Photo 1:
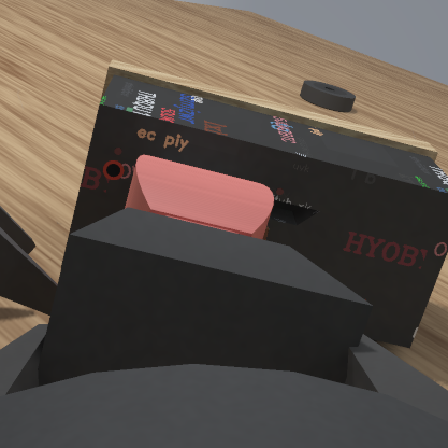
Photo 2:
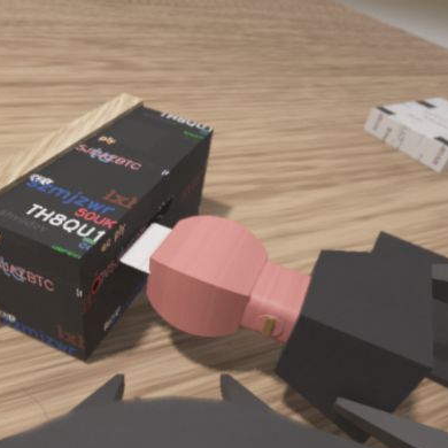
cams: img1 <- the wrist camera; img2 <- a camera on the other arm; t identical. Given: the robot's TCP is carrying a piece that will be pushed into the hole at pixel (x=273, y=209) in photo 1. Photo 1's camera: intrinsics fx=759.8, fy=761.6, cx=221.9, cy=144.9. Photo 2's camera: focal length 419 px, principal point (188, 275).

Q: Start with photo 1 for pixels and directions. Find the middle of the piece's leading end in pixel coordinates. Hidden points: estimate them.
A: (192, 186)
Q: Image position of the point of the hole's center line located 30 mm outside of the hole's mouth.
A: (286, 257)
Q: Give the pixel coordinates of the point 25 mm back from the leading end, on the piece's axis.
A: (192, 223)
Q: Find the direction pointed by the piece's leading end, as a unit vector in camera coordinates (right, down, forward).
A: [-0.03, -0.30, 0.95]
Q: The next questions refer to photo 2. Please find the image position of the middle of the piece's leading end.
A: (136, 246)
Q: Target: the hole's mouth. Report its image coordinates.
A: (159, 215)
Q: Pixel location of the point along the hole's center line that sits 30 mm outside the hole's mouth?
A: (231, 241)
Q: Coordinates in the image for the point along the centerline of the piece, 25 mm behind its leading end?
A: (202, 272)
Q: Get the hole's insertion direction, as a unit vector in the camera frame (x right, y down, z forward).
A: [-0.91, -0.36, 0.21]
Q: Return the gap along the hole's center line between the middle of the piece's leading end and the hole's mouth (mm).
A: 2.6
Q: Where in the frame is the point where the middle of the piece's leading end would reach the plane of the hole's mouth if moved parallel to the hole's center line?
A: (130, 243)
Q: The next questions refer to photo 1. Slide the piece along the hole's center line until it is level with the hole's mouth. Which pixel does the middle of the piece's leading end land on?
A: (192, 183)
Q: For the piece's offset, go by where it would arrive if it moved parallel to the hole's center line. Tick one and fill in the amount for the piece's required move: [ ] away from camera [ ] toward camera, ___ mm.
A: Away from camera, 10.8 mm
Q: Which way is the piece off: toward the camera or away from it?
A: Toward the camera, 10.8 mm.
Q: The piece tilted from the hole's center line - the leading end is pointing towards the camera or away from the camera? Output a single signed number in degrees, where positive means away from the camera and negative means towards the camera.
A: 0
